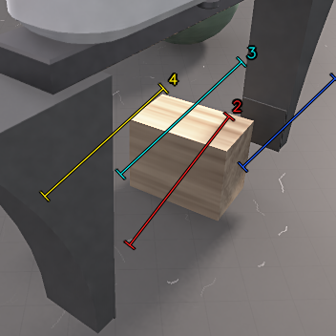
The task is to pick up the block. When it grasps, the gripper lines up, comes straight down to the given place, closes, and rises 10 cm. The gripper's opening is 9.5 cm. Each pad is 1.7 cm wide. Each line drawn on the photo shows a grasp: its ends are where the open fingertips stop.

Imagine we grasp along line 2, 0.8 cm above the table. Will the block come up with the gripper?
Yes.
